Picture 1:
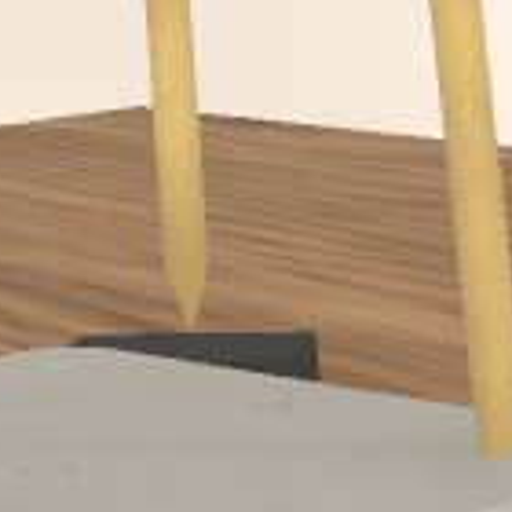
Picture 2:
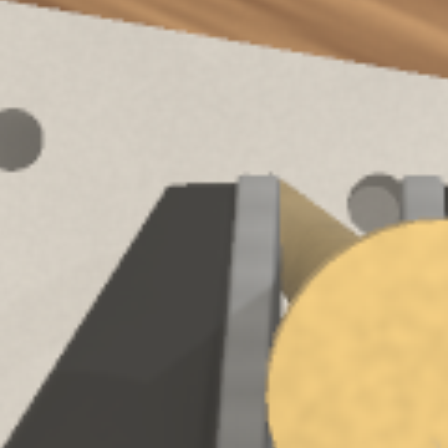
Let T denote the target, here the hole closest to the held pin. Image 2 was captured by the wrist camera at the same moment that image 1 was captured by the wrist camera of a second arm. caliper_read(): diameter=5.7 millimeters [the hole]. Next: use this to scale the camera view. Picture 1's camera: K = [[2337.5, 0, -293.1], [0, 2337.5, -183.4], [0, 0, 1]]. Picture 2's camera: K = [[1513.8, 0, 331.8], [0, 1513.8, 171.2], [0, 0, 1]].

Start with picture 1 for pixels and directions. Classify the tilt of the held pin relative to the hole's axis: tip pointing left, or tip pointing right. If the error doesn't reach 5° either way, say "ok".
ok

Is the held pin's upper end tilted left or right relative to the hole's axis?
right

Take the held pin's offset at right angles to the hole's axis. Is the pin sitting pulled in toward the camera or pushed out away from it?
Pushed out away from the camera, 6.0 mm.

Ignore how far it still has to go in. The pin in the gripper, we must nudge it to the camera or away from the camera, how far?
To the camera, 6.0 mm.

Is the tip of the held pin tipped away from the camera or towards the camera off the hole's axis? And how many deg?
away, 9°

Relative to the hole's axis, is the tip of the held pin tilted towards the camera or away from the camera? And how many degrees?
away, 9°
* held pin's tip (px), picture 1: (190, 325)
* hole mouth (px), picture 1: (270, 407)
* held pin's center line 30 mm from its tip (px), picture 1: (173, 80)
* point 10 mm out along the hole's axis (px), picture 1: (260, 321)
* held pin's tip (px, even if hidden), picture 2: (261, 202)
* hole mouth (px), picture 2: (379, 205)
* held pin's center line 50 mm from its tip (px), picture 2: (335, 281)
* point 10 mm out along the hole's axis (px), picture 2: (382, 201)
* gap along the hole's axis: 8.8 mm
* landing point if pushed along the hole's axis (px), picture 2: (266, 205)
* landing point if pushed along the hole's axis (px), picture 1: (198, 399)
